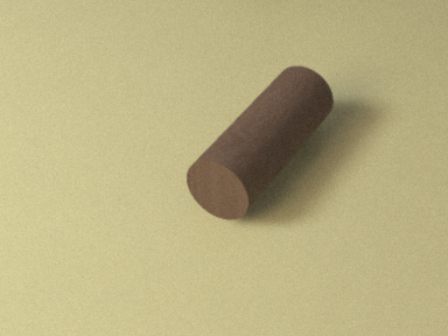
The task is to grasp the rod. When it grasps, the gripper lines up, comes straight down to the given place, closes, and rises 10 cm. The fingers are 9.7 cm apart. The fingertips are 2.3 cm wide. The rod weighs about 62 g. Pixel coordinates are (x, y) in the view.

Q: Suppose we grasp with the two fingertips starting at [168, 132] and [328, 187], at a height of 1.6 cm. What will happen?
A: It's held firmly, and lifts cleanly.
